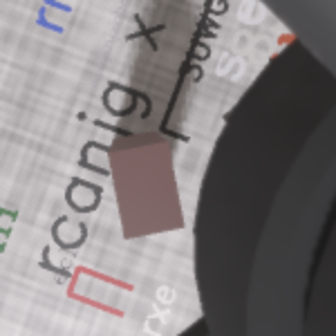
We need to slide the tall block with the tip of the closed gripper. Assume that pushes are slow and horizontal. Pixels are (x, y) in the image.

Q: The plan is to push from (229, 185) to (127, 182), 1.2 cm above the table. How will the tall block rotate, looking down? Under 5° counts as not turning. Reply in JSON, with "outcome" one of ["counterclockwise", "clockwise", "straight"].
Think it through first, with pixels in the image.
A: In the image, it goes mostly left.
The center of mass is at (142, 174). Projected to the push's height, it's at (139, 166).
The push's line passes below the center of mass.
Pushing left, below the center of mass, turns it clockwise.
Answer: {"outcome": "clockwise"}
